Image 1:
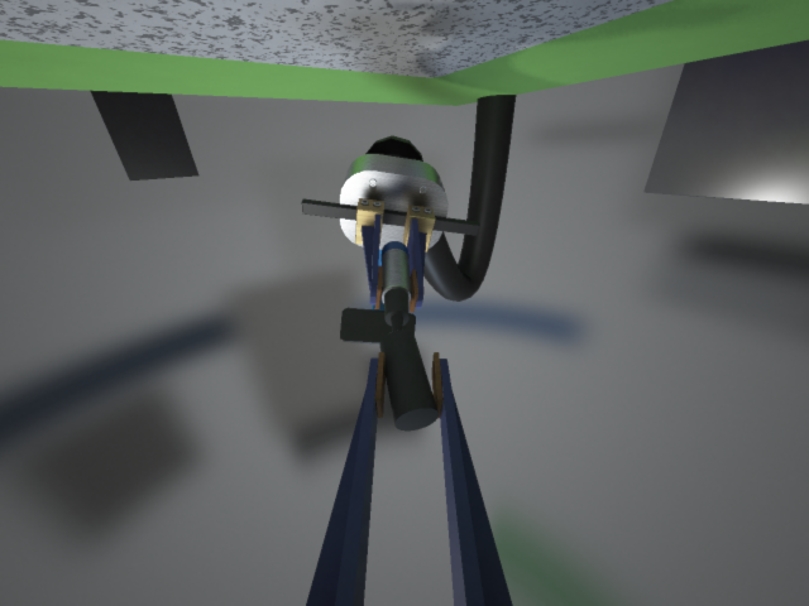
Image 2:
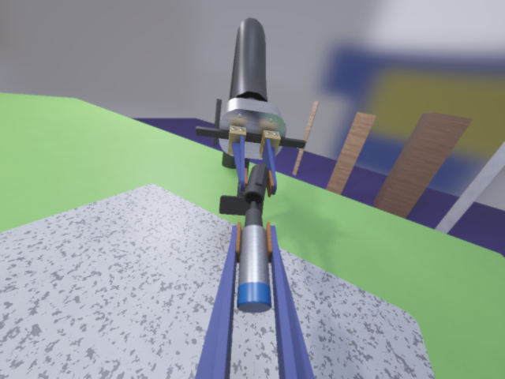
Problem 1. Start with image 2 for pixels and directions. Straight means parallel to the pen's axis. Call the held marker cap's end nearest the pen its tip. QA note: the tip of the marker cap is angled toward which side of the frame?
Left
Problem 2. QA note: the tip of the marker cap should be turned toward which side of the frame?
Right
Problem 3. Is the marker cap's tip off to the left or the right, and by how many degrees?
The left, 10°
